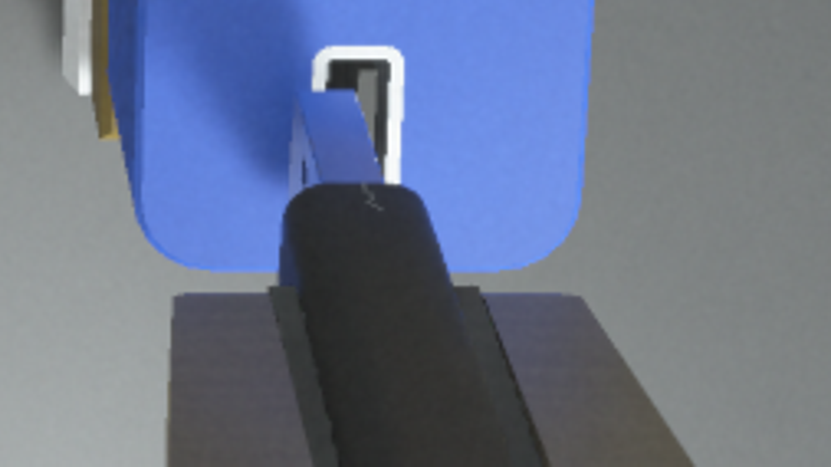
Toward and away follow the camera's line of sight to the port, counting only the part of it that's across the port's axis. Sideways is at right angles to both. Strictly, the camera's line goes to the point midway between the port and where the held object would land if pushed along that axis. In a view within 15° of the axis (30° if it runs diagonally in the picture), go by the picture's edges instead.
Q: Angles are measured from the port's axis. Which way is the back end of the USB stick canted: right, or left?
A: It's canted left.
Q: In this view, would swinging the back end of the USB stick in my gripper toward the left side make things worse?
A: Yes
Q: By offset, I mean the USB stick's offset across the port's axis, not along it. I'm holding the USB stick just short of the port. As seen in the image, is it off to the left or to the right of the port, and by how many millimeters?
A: To the left, 3.1 mm
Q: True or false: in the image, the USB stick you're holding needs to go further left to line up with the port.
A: False
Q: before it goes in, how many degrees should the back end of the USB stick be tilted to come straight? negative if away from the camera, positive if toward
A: +9°
